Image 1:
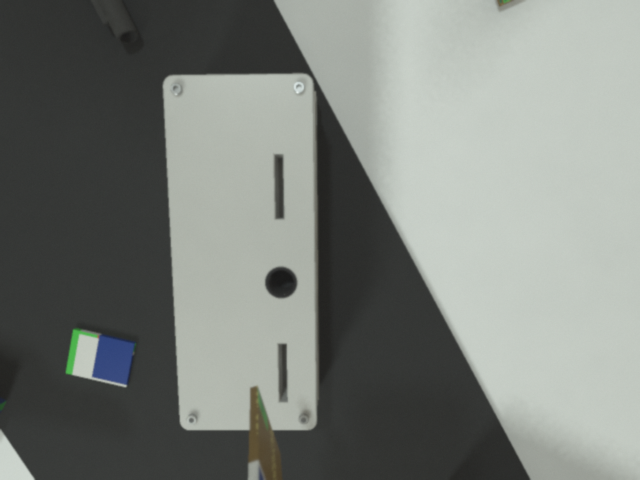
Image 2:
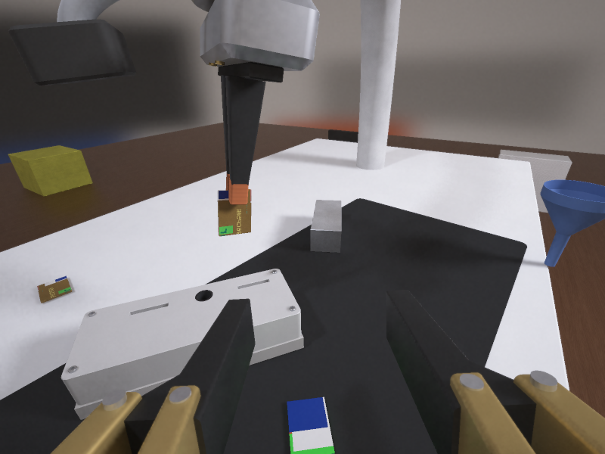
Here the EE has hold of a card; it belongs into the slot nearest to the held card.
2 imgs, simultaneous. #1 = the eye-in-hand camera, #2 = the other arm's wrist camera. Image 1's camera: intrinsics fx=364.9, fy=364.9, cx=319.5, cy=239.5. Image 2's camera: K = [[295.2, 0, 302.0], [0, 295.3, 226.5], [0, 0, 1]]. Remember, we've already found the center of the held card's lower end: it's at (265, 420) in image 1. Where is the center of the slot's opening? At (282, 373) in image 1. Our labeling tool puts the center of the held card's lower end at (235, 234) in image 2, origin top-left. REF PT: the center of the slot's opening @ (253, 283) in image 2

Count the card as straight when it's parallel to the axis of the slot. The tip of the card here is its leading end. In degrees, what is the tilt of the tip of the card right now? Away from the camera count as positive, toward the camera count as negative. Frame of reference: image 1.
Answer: -5.2°
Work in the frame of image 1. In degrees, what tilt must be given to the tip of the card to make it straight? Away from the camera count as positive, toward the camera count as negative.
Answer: +5.2°
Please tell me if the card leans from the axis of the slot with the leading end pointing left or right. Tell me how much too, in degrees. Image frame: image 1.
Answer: Left, 11.8°
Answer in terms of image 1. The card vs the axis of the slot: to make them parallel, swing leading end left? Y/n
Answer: No
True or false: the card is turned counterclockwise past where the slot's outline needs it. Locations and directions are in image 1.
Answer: True
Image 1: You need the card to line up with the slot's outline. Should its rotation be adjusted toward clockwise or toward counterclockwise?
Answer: It should be adjusted toward clockwise.
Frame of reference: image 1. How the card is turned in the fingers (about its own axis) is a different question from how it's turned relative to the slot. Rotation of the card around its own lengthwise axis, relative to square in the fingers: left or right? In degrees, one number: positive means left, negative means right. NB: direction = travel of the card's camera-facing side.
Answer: 12.9
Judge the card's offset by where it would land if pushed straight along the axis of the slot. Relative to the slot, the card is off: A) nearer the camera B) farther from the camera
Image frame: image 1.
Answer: A
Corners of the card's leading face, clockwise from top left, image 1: (250, 387), (257, 384), (280, 452), (273, 454)
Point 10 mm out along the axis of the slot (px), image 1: (280, 385)
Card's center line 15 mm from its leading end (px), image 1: (267, 464)
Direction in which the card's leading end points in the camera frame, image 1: [-0.17, -0.23, 0.96]
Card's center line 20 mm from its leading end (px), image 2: (235, 206)
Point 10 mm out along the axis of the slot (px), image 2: (252, 273)
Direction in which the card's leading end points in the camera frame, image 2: [-0.05, 0.96, 0.27]
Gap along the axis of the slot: 47.4 mm
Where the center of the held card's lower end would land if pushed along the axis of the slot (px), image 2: (242, 286)
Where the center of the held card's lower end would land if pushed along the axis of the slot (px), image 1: (283, 352)
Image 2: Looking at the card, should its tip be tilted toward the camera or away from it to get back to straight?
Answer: away
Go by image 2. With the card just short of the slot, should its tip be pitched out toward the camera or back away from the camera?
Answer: Back away from the camera
